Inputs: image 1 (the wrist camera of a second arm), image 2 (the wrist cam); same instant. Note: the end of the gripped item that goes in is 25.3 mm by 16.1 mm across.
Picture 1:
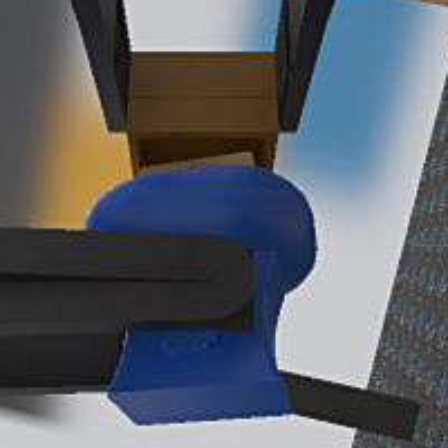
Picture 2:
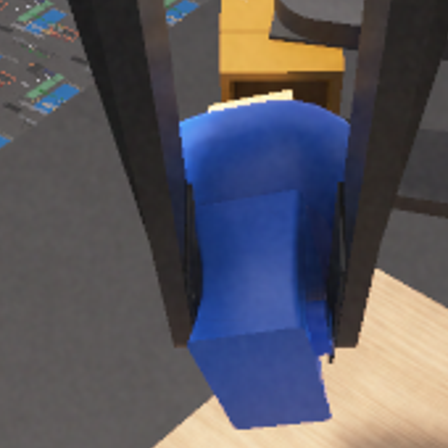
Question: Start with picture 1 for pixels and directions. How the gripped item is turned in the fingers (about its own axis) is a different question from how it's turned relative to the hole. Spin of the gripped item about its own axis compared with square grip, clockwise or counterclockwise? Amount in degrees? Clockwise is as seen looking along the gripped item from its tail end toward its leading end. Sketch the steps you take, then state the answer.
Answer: Across its leading end, its midline runs from (152, 188) to (254, 173)
Square in the fingers, that would run from (150, 181) to (255, 181)
So it's rolled about 13° counterclockwise
Final answer: Counterclockwise, 13°
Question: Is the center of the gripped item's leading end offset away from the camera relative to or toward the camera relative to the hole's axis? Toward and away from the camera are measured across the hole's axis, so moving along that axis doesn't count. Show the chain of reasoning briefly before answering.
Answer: Picture 1: leading end at (202, 181), hole at (202, 167)
Picture 2: leading end at (264, 147), hole at (280, 142)
Let g be the gap along the axis, d the offset away from picture 1's camera, and s the offset to the right in picture 1
s ≈ 0.0 mm
In picture 1 it looks 3.1 mm out along the axis: 0.78 g + 0.63 d = 3.1
In picture 2 it looks -3.2 mm across the axis (right is positive): -1.0 d - 0.02 s = -3.2
Solving: g = 1.4 mm, d = 3.2 mm
Final answer: Away
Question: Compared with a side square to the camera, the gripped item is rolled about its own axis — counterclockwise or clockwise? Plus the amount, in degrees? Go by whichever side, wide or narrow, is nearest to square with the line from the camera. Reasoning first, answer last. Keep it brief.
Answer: Across its leading end, its midline runs from (152, 188) to (254, 173)
Square to the camera, that would run from (150, 181) to (255, 181)
So it's rolled about 13° counterclockwise
Final answer: Counterclockwise, 13°
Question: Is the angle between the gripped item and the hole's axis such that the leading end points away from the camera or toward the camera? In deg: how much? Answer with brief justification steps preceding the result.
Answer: If it were straight, the gripped item would be seen about 52° from end-on
It's seen about 52° from end-on
Its tail end leans 52 - 52 = 0°
Final answer: 0°
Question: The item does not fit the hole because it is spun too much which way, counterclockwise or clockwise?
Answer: counterclockwise
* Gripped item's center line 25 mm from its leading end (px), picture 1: (202, 276)
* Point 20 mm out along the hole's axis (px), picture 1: (202, 242)
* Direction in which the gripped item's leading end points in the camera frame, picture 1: [0.00, -0.90, 0.43]
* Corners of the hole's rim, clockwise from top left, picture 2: (233, 83), (329, 83), (320, 191), (238, 191)
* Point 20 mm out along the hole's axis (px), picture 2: (281, 224)
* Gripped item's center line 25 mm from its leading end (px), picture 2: (265, 251)
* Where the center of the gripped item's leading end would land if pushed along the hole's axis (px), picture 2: (264, 142)
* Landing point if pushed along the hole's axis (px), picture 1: (202, 176)
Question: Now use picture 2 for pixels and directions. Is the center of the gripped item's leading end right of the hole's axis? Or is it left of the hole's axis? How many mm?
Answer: Left, 3.2 mm
